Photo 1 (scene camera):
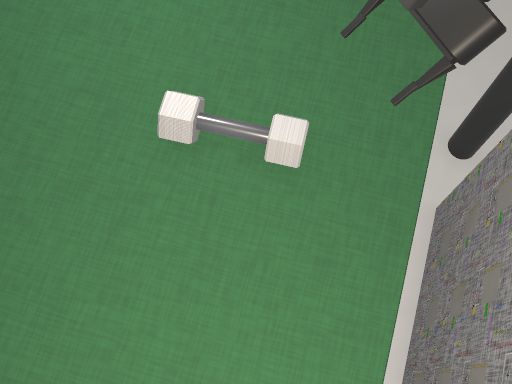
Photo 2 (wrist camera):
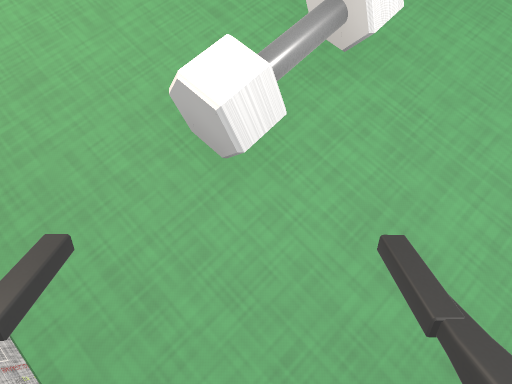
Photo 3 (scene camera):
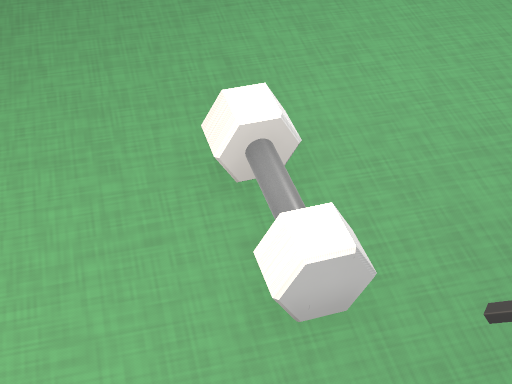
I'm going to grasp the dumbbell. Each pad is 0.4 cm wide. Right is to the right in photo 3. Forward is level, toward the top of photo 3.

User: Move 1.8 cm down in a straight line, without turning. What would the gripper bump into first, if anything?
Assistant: Nothing
